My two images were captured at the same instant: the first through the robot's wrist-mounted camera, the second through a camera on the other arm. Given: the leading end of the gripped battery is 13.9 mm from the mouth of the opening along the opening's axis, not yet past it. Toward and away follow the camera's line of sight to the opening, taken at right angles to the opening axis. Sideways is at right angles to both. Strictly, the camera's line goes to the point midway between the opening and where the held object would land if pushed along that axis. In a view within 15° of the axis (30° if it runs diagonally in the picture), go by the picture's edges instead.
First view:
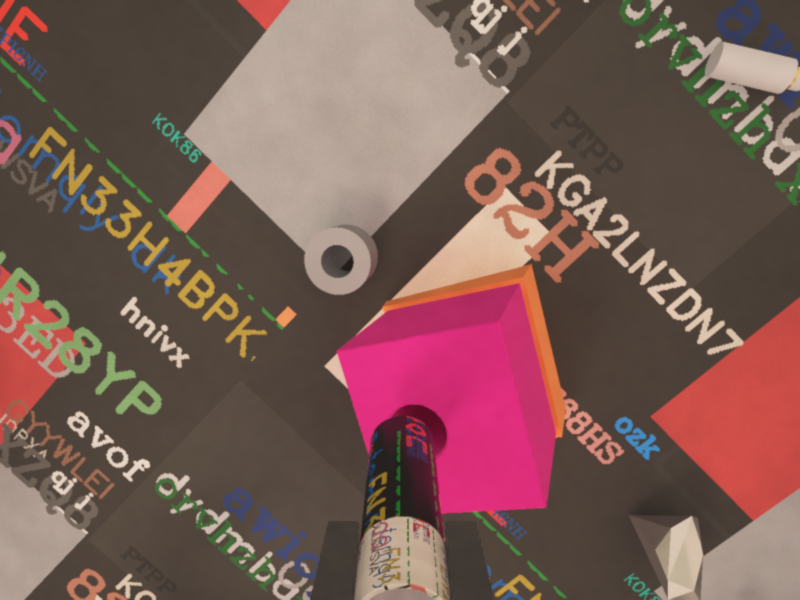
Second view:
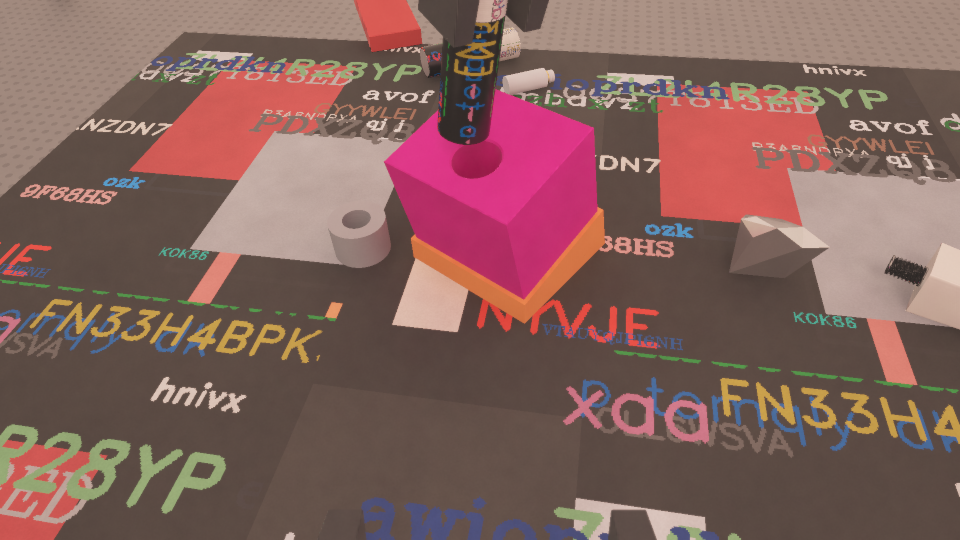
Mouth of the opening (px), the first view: [417, 433]
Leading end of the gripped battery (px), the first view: [402, 443]
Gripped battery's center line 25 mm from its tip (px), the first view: [402, 491]
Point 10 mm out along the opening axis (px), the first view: [408, 447]
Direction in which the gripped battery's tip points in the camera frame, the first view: [0.00, -0.31, 0.95]
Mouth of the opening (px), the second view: [476, 157]
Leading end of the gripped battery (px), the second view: [463, 130]
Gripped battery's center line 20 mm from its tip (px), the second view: [467, 85]
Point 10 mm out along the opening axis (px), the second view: [471, 140]
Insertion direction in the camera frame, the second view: [0.17, 0.56, 0.81]
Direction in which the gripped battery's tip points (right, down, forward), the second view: [-0.11, 0.69, 0.72]
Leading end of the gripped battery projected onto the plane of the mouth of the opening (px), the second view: [470, 154]
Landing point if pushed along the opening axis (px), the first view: [414, 424]
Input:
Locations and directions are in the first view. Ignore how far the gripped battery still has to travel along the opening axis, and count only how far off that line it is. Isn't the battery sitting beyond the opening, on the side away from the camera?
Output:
No
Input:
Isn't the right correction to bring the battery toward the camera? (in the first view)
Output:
No
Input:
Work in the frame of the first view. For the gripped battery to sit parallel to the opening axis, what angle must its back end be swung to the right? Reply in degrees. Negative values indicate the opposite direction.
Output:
-16.9
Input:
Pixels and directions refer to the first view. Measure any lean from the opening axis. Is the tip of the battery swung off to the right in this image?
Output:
No.
